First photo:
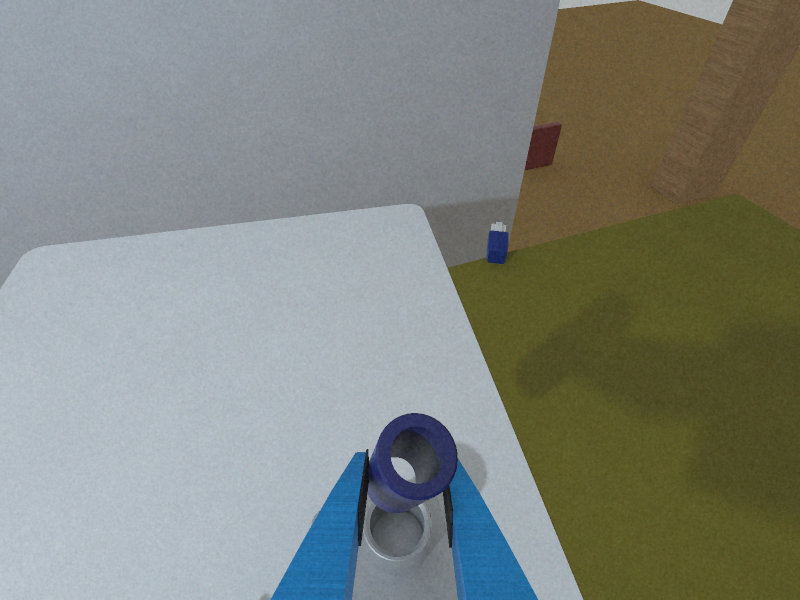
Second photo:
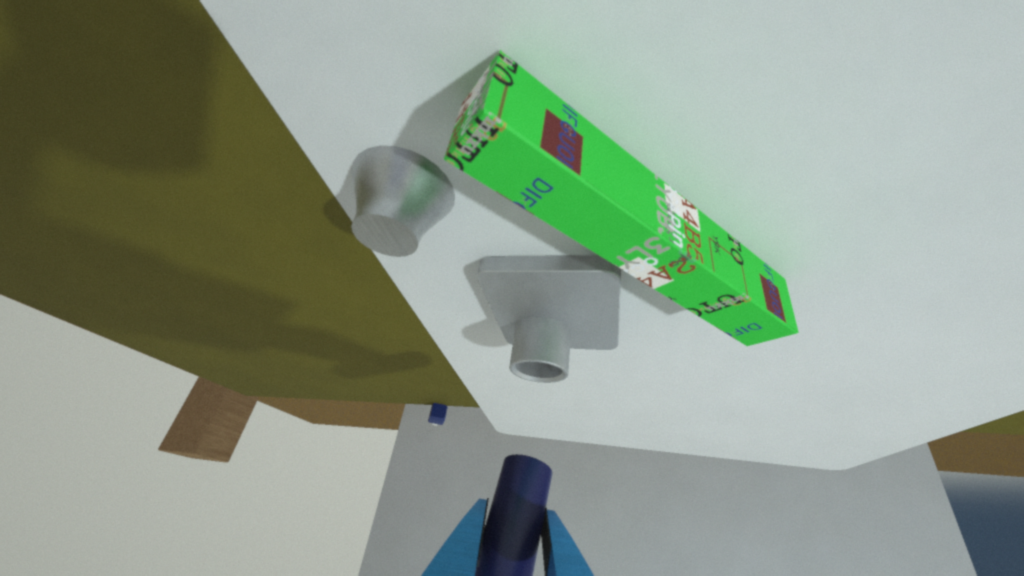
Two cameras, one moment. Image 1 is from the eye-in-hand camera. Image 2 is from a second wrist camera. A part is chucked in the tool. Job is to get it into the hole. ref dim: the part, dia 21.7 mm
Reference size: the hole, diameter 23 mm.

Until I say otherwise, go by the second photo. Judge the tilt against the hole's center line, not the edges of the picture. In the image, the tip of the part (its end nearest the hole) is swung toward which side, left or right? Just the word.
right
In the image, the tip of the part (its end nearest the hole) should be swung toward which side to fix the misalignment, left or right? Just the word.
left
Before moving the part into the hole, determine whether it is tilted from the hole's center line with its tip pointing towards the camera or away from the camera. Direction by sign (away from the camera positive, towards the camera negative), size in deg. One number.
16
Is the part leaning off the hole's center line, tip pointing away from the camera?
yes
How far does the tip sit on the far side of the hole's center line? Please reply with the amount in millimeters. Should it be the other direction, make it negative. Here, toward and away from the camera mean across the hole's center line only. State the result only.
0
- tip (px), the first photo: [395, 478]
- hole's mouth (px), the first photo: [397, 521]
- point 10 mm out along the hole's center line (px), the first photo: [396, 513]
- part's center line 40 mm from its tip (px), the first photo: [414, 458]
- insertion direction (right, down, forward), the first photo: [0.02, 0.71, 0.70]
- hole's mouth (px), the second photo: [538, 372]
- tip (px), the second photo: [527, 467]
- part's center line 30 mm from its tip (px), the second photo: [509, 543]
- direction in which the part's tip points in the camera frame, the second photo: [0.26, -0.65, 0.72]
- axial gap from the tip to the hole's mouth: 43 mm
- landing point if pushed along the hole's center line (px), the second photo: [538, 372]
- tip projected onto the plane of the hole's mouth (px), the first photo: [397, 521]
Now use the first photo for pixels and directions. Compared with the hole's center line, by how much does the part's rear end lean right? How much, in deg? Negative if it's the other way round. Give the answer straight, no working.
7
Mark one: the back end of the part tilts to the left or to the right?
right
